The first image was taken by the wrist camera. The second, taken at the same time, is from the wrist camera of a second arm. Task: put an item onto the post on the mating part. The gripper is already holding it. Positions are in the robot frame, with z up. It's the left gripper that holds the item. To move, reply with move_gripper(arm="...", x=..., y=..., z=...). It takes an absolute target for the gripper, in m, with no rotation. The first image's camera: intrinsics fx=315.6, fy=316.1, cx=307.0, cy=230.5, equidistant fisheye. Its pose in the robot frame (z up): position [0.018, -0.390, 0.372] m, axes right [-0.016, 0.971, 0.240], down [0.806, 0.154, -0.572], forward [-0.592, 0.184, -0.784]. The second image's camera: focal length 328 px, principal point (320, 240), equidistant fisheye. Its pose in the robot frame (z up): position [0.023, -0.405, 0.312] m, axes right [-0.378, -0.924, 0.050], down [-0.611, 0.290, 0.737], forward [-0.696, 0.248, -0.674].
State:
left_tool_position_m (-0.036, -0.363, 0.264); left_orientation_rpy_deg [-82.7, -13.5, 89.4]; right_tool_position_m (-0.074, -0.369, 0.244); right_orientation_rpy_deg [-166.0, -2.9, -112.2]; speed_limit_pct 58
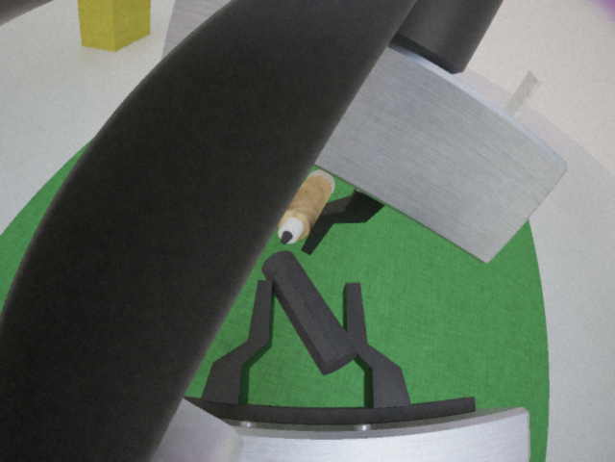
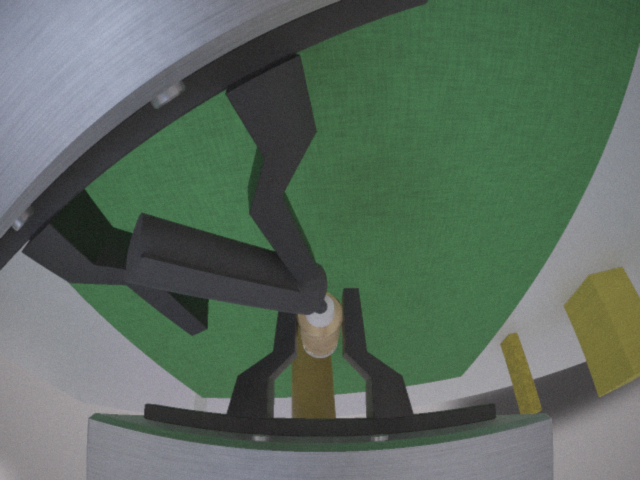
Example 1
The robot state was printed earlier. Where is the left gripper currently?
(-0.036, -0.363, 0.264)
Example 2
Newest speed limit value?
58%
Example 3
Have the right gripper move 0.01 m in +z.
move_gripper(arm="right", x=-0.074, y=-0.369, z=0.254)
